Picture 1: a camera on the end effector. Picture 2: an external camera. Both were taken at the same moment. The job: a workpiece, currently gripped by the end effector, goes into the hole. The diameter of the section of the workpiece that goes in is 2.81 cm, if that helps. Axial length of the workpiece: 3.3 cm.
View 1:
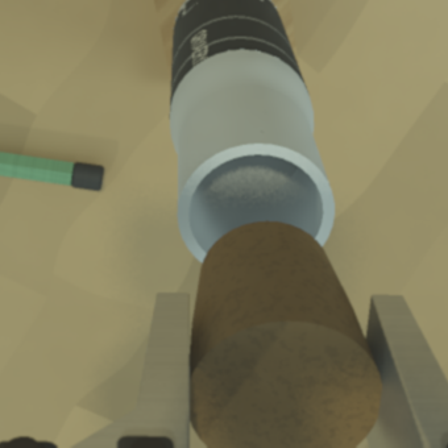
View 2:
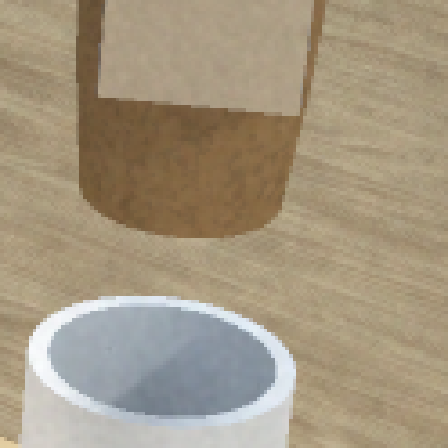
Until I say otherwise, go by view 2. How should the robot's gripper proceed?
It's lined up and straight, so guide it straight in.
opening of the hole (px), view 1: (255, 214)
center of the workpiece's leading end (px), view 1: (265, 277)
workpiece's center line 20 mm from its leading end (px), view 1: (275, 347)
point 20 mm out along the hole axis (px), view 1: (264, 267)
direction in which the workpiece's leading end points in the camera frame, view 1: [0.01, -0.41, 0.91]
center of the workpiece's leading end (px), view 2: (180, 192)
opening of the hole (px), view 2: (161, 359)
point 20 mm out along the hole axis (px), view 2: (177, 215)
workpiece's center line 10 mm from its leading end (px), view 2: (188, 117)
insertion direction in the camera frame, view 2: [-0.07, 0.89, 0.44]
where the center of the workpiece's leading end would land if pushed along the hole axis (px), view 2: (162, 359)
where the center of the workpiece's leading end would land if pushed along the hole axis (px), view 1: (255, 215)

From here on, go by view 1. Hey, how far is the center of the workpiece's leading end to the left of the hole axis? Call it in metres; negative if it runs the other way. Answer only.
0.0001
